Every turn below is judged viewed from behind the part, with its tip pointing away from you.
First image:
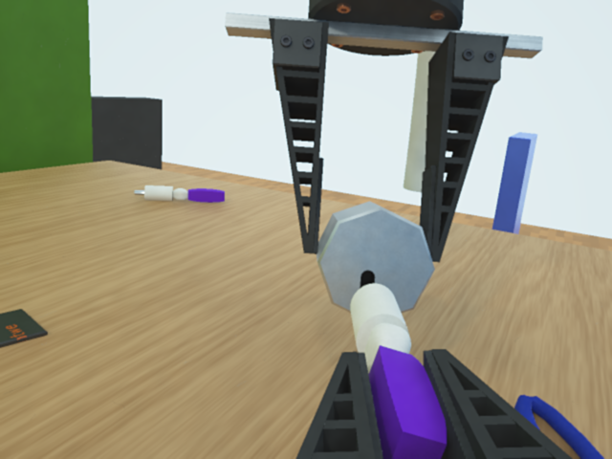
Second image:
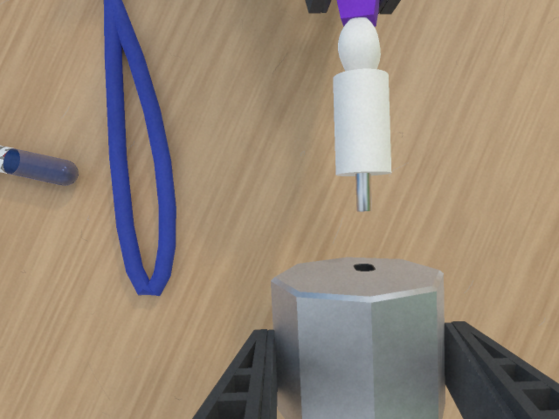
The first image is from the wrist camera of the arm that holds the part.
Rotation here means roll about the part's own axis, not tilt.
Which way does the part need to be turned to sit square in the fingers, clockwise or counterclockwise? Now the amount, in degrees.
Counterclockwise, 20°
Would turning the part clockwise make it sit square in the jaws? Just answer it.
No
